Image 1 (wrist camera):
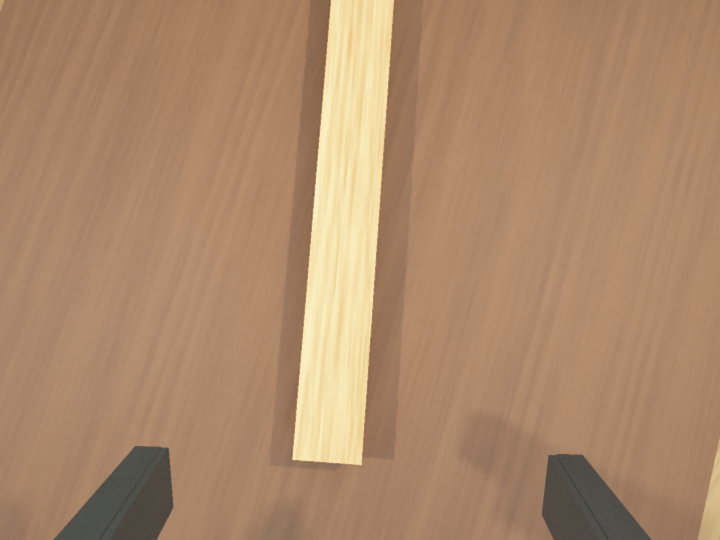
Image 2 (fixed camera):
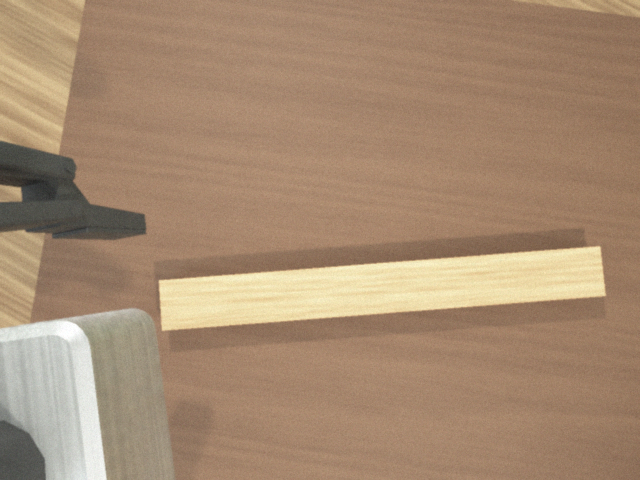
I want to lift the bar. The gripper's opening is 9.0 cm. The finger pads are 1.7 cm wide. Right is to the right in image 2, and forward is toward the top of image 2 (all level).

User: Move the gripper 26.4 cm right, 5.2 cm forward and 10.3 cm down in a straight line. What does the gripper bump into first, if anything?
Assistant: Nothing
